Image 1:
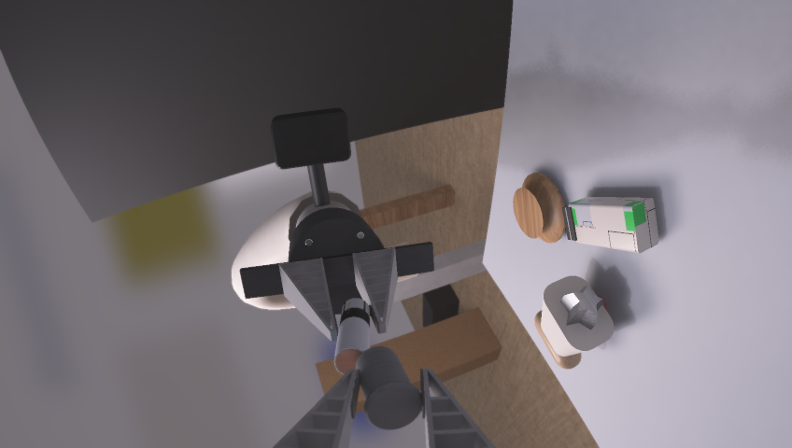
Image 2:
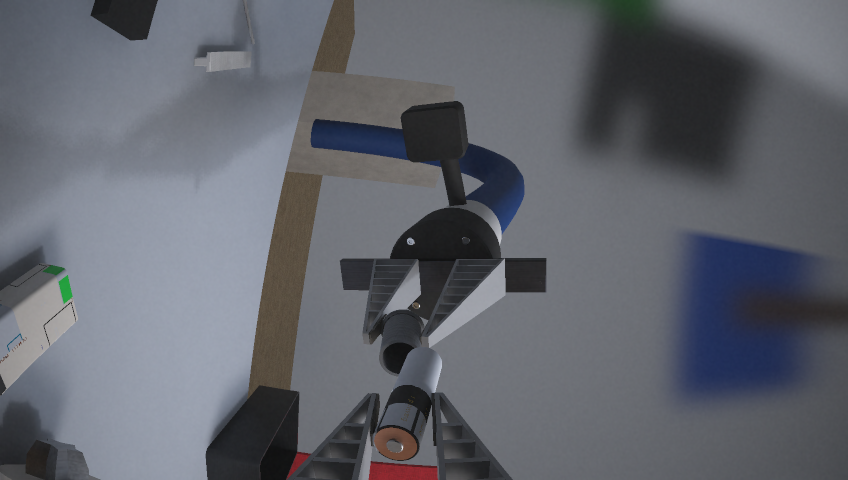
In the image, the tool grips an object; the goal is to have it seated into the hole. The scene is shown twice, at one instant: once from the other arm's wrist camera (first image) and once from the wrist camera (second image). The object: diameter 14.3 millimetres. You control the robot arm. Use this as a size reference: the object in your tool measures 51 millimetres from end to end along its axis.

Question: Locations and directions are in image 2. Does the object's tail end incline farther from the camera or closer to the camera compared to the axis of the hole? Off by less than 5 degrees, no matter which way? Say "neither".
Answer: neither
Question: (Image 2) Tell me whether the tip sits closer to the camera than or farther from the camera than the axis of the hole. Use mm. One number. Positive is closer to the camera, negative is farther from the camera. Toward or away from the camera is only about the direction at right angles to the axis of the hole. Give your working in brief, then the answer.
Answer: Image 2: tip at (424, 362), hole at (400, 358)
Image 1: tip at (351, 363), hole at (377, 365)
Let g be the gap along the axis, d the offset away from image 2's camera, and s the offset to the right in image 2
s ≈ 9.4 mm
In image 2 it looks 0.8 mm out along the axis: 0.49 g + 0.87 d - 0.05 s = 0.8
In image 1 it looks 4.3 mm out along the axis: 0.56 g - 0.82 d + 0.13 s = 4.3
Solving: g = 4.2 mm, d = -0.9 mm
Final answer: 0.9
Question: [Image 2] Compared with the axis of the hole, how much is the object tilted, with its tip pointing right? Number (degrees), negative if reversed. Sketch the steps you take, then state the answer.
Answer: Tip at (424, 362)
50 mm back along its center line: (395, 444)
If it were straight, that would be at (426, 444)
The difference has a component of 31.1 px left
At about 3.44 px/mm, that's 31.1 / 3.44 = 9.0 mm
Its tail end leans asin(9.0 / 50) = 10° that way, so its tip points right
Final answer: 10
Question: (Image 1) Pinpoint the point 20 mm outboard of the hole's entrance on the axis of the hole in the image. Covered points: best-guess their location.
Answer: (368, 341)
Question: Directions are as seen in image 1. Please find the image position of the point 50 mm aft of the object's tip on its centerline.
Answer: (356, 310)
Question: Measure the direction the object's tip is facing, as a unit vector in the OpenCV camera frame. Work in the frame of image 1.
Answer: [0.06, 0.22, -0.97]
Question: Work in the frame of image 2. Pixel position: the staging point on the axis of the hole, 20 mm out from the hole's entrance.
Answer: (398, 385)
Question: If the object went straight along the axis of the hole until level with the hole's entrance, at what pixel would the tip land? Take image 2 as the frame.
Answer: (424, 357)
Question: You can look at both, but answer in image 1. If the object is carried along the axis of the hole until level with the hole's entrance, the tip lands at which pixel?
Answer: (353, 368)
